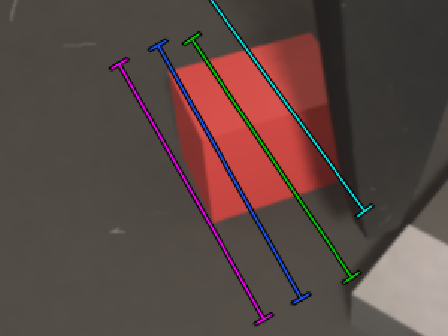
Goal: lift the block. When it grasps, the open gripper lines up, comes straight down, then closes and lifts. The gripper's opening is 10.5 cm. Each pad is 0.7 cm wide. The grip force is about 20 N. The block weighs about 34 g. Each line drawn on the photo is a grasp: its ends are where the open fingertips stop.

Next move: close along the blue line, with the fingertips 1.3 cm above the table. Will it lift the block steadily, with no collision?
Yes
